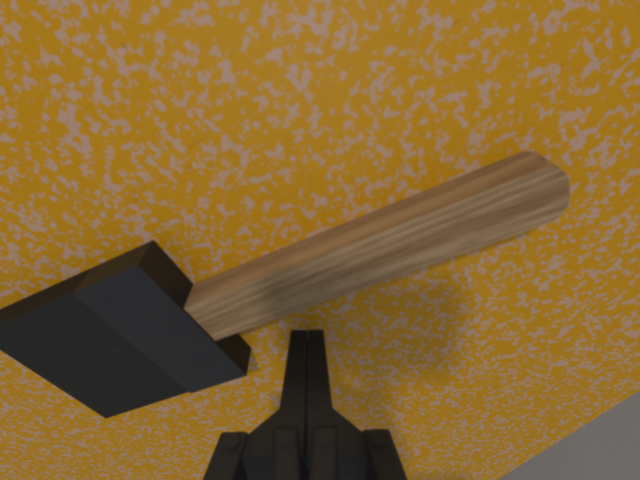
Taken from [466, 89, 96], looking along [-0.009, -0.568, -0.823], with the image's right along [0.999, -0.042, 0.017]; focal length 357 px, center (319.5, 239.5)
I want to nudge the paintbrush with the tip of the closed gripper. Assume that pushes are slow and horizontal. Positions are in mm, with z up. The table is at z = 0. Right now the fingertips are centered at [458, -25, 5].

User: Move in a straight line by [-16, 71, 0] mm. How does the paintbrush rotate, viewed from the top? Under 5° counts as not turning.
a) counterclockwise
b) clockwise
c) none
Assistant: a
